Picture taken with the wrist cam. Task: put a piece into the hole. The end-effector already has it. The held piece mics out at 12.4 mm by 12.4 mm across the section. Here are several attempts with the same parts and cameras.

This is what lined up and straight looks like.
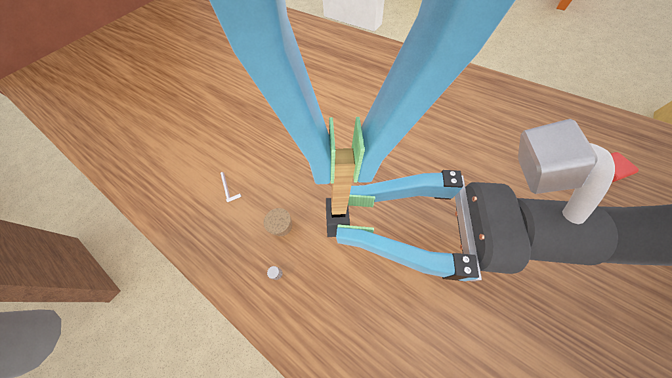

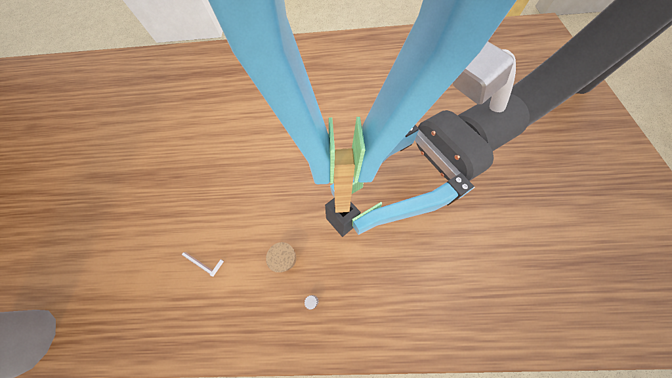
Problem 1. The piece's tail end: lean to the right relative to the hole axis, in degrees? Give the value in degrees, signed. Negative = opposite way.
-1.4
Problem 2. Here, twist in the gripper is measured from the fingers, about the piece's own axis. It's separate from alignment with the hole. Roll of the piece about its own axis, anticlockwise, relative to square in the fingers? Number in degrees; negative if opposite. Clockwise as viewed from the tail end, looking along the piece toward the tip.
0.0
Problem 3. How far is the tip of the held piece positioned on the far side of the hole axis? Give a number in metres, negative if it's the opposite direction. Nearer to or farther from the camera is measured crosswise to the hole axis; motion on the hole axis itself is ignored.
-0.0013
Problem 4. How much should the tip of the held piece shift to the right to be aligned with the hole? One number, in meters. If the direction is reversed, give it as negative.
0.0019
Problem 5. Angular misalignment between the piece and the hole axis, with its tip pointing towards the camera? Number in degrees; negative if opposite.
-1.2
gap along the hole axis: 0.0078 m

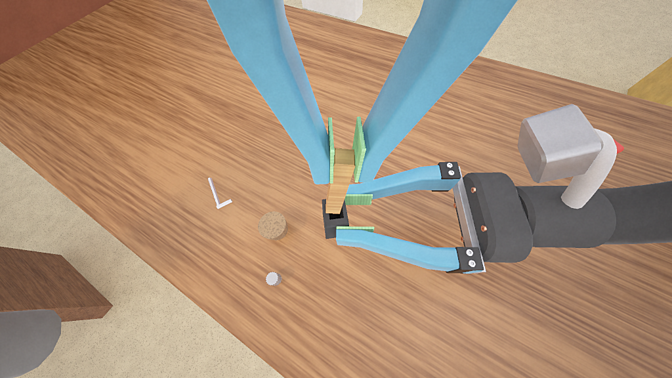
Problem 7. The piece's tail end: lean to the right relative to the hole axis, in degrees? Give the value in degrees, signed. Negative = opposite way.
4.0
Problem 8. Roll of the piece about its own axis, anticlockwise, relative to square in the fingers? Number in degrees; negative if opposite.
-4.5
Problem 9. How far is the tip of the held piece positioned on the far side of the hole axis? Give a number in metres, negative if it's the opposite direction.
0.0042
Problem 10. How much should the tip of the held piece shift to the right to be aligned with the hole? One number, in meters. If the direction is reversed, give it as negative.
0.0031
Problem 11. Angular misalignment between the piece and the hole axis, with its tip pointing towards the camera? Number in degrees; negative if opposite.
1.0
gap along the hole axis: 0.0006 m

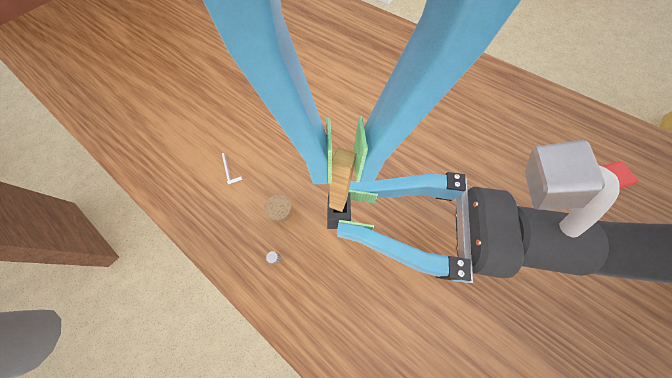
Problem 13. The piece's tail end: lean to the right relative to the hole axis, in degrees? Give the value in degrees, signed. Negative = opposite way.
-2.2
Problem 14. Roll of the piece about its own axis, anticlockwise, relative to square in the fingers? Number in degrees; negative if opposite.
-24.2
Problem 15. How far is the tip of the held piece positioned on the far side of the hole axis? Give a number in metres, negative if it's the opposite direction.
-0.0008
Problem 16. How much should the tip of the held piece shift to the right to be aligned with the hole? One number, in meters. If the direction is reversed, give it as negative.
0.0026
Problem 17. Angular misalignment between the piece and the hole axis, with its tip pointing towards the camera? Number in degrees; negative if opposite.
1.2
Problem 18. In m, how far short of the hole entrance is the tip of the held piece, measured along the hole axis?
Unclear from this far: roughly 0.0000 to 0.0200 m. A closer look would help.

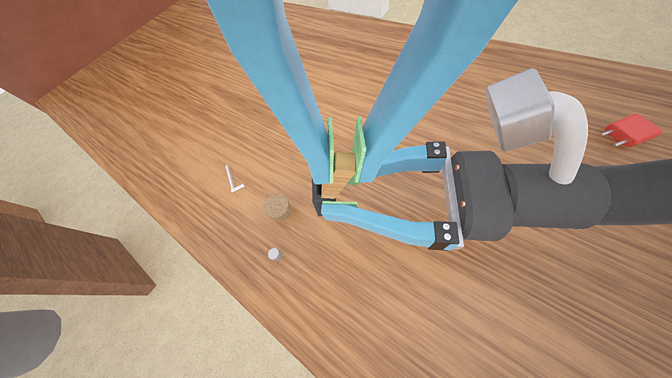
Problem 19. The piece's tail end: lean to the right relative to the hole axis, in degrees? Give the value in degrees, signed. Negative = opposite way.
10.1
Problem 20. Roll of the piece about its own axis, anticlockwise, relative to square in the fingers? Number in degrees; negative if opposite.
-4.7
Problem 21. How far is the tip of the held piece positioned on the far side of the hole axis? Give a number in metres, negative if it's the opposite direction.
-0.0080
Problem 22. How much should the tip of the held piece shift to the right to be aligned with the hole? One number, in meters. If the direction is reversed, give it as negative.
-0.0039
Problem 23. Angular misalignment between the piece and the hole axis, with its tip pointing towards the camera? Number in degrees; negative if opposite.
-15.6
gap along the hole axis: 0.0063 m

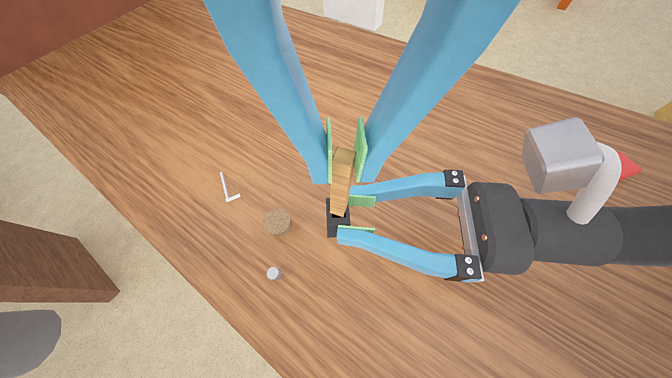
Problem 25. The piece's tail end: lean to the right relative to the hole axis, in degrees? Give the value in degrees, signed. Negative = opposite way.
-0.1
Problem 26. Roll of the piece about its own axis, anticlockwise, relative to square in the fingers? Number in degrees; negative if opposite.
-22.4
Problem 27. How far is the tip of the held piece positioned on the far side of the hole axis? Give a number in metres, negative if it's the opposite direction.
0.0000
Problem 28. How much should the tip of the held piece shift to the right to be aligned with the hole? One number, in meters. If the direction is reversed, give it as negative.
0.0000
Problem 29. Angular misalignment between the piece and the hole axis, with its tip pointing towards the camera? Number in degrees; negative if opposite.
1.0
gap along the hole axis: 0.0045 m

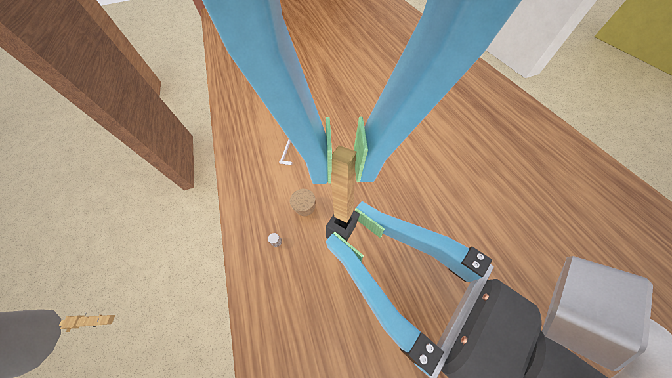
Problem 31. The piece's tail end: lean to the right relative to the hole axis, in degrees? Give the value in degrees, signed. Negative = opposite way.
-4.8
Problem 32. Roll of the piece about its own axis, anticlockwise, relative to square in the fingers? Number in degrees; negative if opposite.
-31.9
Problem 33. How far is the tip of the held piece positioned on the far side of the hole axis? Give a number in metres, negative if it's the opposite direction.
0.0021
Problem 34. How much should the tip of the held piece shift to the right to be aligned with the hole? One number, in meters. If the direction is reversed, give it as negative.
0.0004
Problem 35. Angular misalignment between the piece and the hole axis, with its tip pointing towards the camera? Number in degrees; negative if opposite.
4.9
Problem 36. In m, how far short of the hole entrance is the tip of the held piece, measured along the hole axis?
Unclear from this far: roughly 0.0010 to 0.0230 m. A closer look would help.

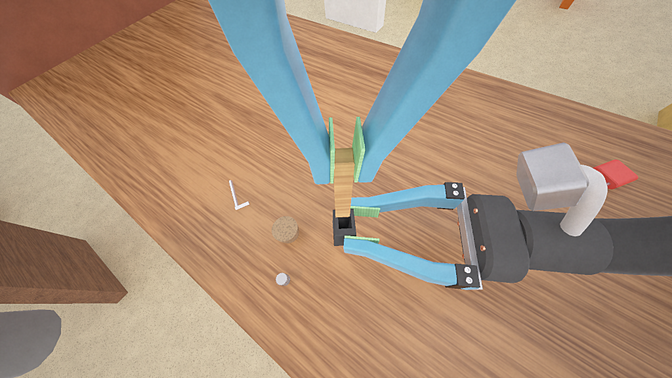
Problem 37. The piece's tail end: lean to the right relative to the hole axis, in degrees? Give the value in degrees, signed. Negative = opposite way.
-2.5
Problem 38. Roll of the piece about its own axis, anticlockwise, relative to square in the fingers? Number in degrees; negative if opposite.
-0.9
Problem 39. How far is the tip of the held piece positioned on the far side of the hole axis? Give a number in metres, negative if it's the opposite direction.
0.0026
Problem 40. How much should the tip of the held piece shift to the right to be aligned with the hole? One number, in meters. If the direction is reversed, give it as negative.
0.0041
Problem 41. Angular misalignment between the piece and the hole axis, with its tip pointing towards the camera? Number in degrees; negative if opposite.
2.3
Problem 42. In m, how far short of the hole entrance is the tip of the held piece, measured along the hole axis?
Unclear from this far: roughly 0.0120 to 0.0350 m. A closer look would help.
